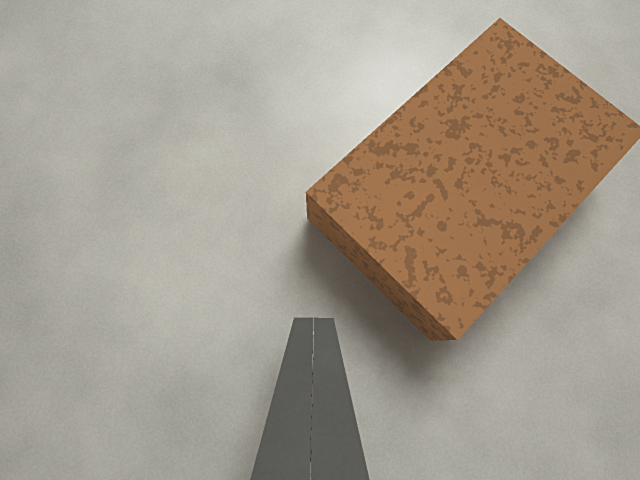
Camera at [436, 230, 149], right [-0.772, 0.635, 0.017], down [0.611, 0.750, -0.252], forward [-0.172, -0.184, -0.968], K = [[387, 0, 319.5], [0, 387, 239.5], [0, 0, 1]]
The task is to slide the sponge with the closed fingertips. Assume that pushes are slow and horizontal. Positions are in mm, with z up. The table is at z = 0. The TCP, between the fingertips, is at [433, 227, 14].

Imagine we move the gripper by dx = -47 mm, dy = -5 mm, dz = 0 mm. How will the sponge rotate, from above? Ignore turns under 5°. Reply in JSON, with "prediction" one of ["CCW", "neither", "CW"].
{"prediction": "neither"}
